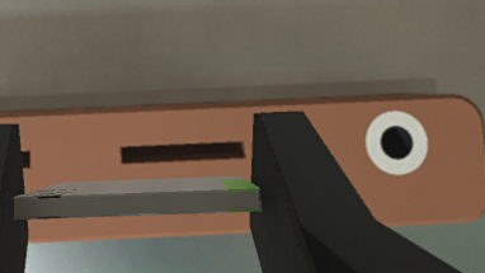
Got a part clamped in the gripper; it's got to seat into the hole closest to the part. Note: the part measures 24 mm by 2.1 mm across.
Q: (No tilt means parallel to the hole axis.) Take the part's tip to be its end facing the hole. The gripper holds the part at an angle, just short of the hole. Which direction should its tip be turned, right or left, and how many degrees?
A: Left, 6 degrees
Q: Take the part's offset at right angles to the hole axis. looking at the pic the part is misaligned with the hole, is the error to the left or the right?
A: to the left
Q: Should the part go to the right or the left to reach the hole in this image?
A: The right
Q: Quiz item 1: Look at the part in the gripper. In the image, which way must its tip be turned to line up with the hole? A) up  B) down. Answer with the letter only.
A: A
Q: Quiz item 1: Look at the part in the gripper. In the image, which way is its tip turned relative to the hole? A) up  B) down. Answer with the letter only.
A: B
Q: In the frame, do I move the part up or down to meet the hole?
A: up
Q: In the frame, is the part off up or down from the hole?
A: down
